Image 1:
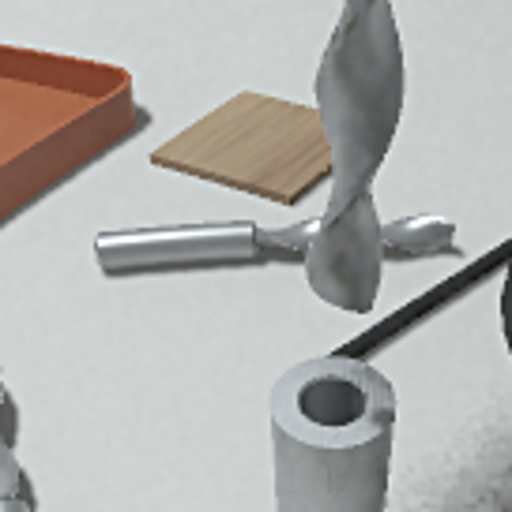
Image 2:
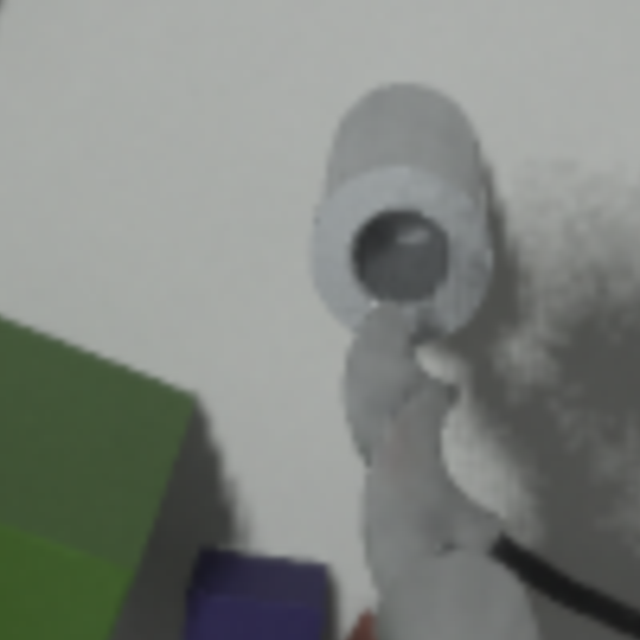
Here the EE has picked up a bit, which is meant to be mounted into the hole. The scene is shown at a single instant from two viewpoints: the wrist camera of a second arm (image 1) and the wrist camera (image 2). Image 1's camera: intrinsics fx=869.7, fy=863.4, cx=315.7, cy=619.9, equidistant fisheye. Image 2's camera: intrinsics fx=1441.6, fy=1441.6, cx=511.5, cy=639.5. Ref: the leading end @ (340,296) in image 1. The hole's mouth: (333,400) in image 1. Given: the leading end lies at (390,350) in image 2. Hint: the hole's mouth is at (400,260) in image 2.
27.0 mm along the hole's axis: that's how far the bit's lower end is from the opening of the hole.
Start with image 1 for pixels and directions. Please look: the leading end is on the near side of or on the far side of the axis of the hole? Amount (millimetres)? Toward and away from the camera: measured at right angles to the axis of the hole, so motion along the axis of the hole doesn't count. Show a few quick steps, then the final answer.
Image 1: leading end at (340,296), hole at (333,400)
Image 2: leading end at (390,350), hole at (400,260)
Let g be the gap along the axis, d the offset away from image 1's camera, and s the offset to the right in image 1
s ≈ 0.8 mm
In image 1 it looks 17.0 mm out along the axis: 0.68 g + 0.73 d = 17.0
In image 2 it looks 10.0 mm out along the axis: 0.31 g - 0.69 d + 0.66 s = 10.0
Solving: g = 26.8 mm, d = -1.7 mm
Final answer: Near side, 1.7 mm

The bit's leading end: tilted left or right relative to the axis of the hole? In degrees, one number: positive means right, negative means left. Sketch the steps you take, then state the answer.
Leading end at (340,296)
30 mm back along its center line: (355,130)
If it were straight, that would be at (344,139)
The difference has a component of 11.1 px right
At about 7.23 px/mm, that's 11.1 / 7.23 = 1.5 mm
Its rear end leans asin(1.5 / 30) = 3° that way, so its leading end points left
Final answer: -3

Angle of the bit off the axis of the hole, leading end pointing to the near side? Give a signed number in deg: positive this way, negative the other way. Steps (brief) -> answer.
If it were straight, the bit would be seen about 50° from end-on
It's seen about 55° from end-on
Its rear end leans 55 - 50 = 5° to the far side, so its leading end points to the near side
Final answer: 5
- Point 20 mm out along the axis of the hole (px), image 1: (334,321)
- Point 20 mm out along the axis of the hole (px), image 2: (397,313)
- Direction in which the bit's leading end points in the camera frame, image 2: [-0.15, -0.51, 0.85]
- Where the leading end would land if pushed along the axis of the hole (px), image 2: (395,273)
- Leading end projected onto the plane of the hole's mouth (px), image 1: (337,406)
